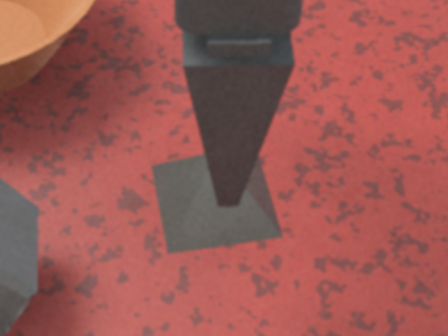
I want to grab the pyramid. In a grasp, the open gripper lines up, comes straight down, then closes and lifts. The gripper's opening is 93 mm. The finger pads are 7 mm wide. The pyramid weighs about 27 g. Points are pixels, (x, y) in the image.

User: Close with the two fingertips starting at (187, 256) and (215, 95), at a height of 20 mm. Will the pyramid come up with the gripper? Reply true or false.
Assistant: false
